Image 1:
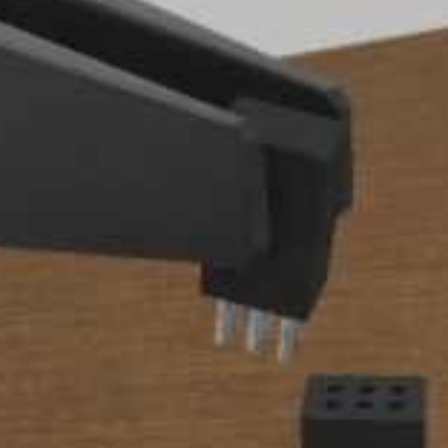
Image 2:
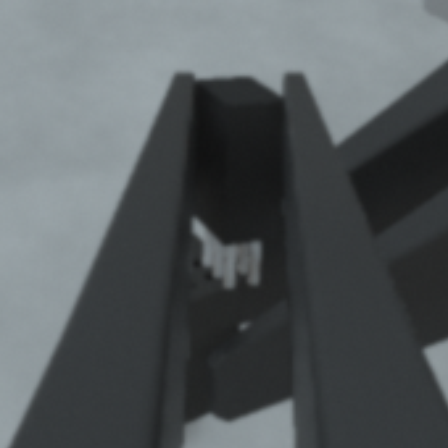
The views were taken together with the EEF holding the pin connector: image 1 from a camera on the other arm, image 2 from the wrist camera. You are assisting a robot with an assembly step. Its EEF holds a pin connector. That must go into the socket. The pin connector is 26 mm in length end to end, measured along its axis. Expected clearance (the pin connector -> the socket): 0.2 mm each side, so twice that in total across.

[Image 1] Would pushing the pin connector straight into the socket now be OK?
Not yet. Swing the pin connector's back end 9° left and 12° away from the camera, pivoting on its tip. Twist it 10° counterclockwise, as seen from its back end. Shift the pin connector 11 mm right and 1 mm toward the camera. Then guide it straight in.

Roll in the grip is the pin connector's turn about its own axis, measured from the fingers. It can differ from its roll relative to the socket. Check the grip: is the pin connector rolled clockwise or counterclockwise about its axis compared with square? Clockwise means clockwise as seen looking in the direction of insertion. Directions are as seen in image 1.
Counterclockwise

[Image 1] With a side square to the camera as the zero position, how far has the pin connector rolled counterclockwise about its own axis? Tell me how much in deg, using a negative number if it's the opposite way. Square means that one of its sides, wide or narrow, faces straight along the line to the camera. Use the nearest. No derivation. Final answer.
-14

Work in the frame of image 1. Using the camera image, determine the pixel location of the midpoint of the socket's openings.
[365, 396]

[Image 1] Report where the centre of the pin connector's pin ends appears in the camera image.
[257, 339]

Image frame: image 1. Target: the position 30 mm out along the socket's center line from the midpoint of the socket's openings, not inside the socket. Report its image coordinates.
[361, 129]

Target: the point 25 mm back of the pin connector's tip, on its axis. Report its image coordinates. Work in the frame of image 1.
[282, 131]

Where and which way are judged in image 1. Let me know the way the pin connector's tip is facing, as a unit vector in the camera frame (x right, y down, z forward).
[-0.16, 0.72, 0.67]

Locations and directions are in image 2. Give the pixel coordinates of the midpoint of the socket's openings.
[187, 266]

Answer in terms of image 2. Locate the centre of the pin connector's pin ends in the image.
[230, 273]

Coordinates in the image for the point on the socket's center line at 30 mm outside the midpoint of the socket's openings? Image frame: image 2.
[182, 85]

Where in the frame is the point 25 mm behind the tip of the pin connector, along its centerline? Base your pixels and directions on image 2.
[240, 93]

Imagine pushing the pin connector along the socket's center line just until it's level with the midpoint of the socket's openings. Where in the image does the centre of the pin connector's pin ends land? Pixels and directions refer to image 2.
[230, 312]

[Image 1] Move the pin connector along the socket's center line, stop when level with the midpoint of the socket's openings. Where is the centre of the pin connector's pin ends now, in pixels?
[261, 394]
